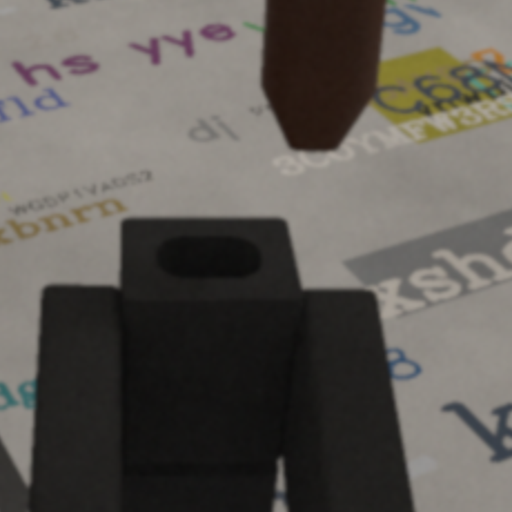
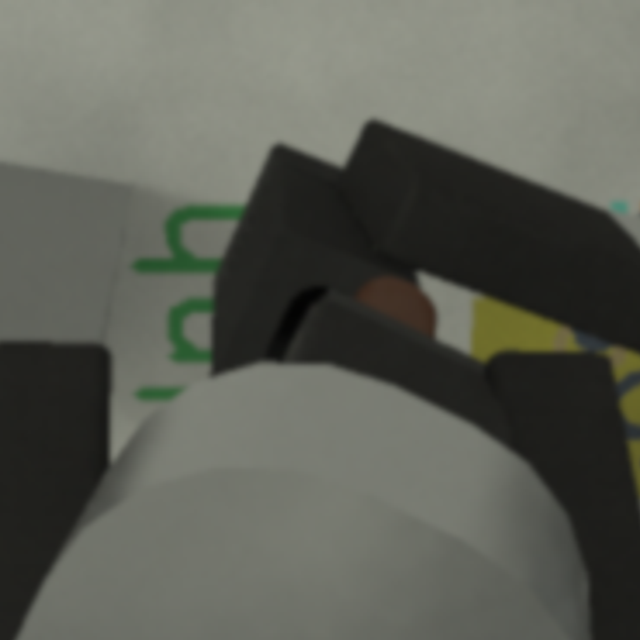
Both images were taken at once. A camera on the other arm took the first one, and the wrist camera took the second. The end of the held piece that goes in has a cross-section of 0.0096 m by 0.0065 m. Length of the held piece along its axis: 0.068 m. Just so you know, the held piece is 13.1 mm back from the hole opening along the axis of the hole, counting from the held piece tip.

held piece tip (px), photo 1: (313, 145)
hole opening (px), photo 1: (208, 256)
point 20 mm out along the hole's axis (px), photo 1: (223, 60)
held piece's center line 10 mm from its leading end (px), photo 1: (323, 29)
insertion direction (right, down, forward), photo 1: [-0.02, 0.76, 0.65]
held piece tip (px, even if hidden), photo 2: (386, 319)
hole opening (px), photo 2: (314, 340)
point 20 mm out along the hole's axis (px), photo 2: (324, 431)
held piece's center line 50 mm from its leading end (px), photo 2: (322, 584)
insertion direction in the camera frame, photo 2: [0.06, -0.38, 0.92]
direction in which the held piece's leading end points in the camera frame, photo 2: [0.20, -0.33, 0.92]
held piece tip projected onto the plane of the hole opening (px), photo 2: (374, 267)
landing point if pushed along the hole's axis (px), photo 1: (296, 269)
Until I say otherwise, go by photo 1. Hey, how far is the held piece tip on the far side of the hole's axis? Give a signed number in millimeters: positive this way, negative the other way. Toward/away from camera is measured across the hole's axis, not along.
-0.7
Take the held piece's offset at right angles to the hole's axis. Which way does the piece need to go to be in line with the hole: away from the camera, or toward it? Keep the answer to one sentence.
It needs to go away from the camera.
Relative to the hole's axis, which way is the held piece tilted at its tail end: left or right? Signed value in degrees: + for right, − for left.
-2
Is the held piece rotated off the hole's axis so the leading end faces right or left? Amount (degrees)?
right, 2 degrees
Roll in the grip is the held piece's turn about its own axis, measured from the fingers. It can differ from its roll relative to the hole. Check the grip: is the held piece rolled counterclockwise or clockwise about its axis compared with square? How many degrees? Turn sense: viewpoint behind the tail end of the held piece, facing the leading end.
clockwise, 23 degrees
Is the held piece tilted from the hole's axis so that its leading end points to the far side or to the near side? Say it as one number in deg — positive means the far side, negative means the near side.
-8
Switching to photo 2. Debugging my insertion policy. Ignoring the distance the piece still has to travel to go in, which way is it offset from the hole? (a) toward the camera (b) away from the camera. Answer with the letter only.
a
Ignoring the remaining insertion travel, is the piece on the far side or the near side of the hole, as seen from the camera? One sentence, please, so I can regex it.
It is on the near side.
